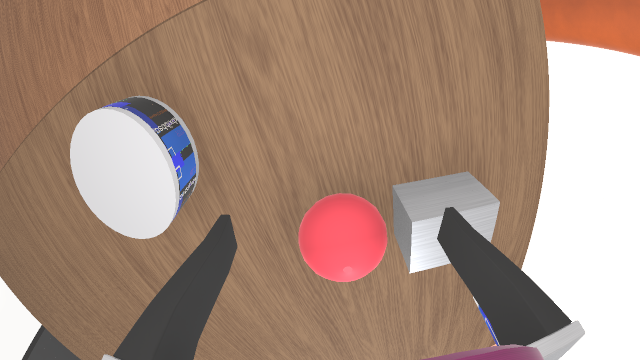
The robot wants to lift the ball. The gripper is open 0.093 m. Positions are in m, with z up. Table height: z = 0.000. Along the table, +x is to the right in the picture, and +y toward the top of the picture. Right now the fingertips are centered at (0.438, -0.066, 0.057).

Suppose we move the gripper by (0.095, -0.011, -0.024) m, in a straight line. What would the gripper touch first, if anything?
The ball

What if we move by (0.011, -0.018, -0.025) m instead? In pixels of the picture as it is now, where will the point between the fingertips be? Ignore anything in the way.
(354, 226)

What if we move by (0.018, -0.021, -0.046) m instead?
(362, 210)
